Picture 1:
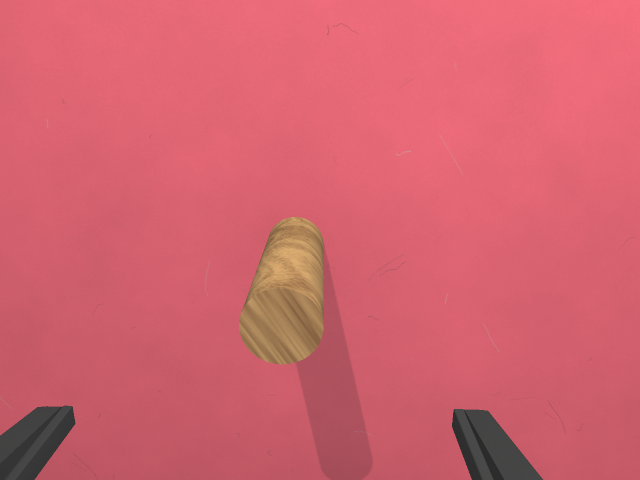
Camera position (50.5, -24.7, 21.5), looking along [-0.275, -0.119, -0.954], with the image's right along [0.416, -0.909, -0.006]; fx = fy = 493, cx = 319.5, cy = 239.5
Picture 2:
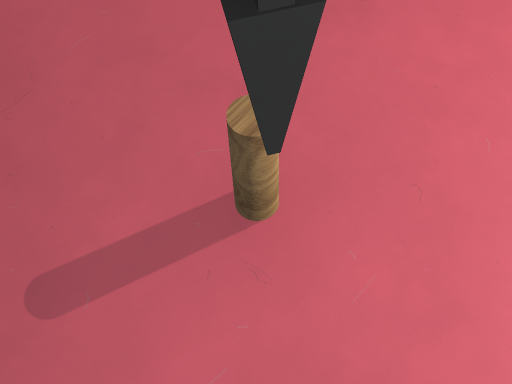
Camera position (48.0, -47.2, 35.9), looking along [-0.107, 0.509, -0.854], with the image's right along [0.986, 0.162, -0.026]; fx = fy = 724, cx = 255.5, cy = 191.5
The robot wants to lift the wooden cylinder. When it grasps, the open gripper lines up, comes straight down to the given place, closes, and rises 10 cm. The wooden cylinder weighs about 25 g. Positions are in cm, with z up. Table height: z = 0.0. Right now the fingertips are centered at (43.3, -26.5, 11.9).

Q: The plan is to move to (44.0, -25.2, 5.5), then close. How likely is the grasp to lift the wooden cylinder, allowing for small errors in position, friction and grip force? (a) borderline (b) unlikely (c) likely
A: a

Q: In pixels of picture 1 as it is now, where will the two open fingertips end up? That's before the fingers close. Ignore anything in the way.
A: (132, 271) and (383, 272)

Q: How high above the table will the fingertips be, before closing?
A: 5.5 cm
